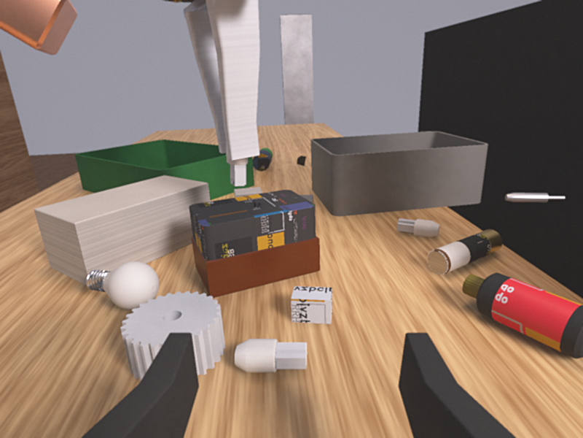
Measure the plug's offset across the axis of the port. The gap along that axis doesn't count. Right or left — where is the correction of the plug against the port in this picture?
Right
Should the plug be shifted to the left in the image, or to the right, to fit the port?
It should be shifted to the right.
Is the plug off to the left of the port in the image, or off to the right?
It's off to the left.
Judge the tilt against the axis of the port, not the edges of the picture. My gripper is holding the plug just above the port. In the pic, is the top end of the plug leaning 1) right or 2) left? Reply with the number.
1
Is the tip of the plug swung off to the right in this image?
No.
